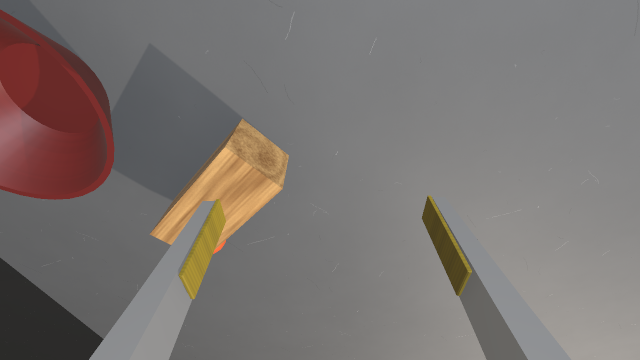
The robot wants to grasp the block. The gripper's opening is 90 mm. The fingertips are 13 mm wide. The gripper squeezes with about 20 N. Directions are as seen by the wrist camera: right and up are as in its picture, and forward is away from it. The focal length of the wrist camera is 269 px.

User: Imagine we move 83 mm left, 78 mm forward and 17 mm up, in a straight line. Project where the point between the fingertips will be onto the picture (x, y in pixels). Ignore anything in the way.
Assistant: (209, 174)

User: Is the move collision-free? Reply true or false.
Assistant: false
